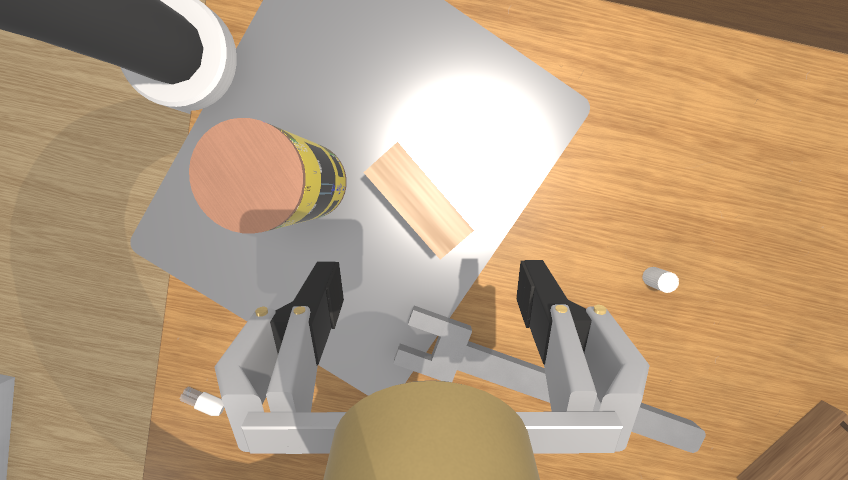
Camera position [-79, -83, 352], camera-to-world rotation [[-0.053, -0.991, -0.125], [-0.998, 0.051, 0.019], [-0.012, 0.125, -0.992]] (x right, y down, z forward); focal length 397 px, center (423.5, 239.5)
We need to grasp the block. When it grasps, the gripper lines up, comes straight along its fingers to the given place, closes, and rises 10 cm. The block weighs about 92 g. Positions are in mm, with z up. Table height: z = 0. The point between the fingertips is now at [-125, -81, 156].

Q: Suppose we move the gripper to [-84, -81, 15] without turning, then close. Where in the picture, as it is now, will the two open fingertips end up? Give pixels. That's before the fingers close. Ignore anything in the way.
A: [375, 196] and [480, 195]

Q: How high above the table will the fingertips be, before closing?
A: 15 mm

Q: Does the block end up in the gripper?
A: Yes.

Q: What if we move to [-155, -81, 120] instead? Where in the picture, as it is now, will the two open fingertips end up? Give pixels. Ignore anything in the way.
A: [358, 316] and [505, 315]

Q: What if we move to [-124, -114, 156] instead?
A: [407, 277] and [584, 275]
